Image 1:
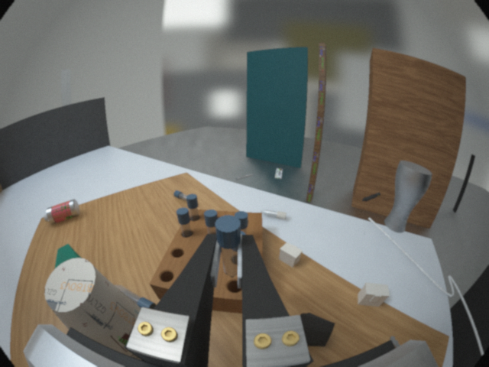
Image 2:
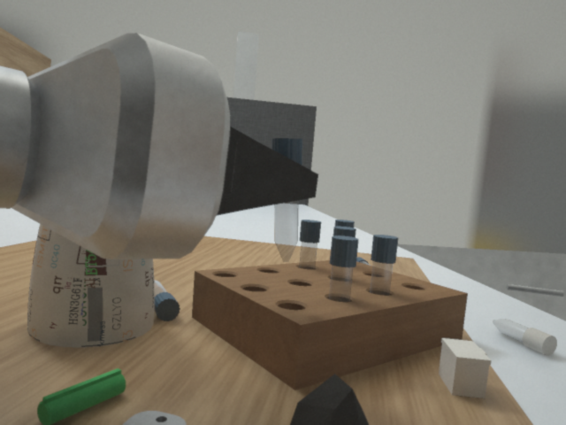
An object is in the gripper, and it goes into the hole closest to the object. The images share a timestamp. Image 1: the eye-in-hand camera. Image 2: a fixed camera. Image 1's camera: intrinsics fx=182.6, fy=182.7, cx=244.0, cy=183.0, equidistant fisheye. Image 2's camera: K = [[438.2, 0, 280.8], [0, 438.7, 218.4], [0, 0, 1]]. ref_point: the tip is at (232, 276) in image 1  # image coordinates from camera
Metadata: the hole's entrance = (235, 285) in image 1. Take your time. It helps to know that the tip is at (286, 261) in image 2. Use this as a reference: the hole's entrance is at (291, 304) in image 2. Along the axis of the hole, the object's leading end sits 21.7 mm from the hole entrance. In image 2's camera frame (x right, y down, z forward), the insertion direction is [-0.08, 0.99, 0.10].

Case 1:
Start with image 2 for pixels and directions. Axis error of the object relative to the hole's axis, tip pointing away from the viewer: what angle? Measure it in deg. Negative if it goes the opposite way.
4
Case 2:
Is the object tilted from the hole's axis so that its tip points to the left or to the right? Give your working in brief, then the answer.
Tip at (286, 261)
50 mm back along its center line: (286, 155)
If it were straight, that would be at (294, 156)
The difference has a component of 7.8 px to the left
At about 2.16 px/mm, that's 7.8 / 2.16 = 3.6 mm
Its tail end leans asin(3.6 / 50) = 4° that way, so its tip points to the right
Answer: right
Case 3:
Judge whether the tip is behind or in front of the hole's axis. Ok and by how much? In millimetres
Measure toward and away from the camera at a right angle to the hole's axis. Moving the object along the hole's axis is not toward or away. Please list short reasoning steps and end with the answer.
Image 2: tip at (286, 261), hole at (291, 304)
Image 1: tip at (232, 276), hole at (235, 285)
Let g be the gap along the axis, d the offset away from image 2's camera, and s the offset to the right in image 2
s ≈ -4.5 mm
In image 2 it looks 20.0 mm out along the axis: 0.96 g + 0.29 d = 20.0
In image 1 it looks -1.7 mm across the axis (right is positive): -0.67 d + 0.74 s = -1.7
Solving: g = 21.6 mm, d = -2.4 mm
Answer: 2.4 mm in front
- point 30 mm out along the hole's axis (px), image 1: (233, 265)
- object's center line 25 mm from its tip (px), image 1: (230, 258)
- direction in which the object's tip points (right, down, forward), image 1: [0.00, 0.86, 0.51]
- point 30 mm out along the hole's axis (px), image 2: (296, 244)
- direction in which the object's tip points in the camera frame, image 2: [-0.01, 0.99, 0.17]
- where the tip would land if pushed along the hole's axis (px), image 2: (282, 305)
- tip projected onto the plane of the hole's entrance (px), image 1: (233, 290)
